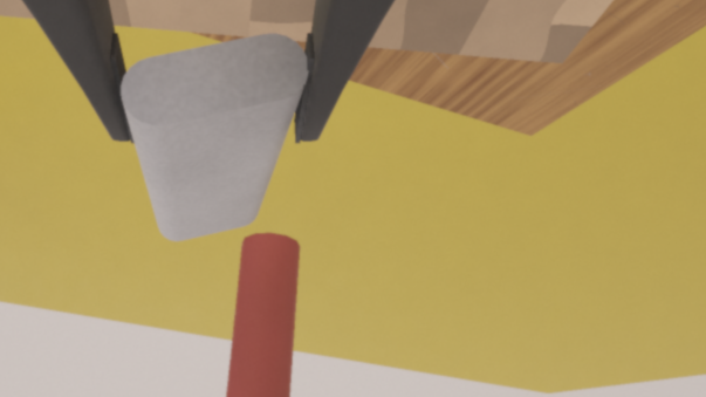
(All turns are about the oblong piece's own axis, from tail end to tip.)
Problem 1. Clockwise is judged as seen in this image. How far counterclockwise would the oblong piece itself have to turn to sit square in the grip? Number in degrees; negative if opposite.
-13.9
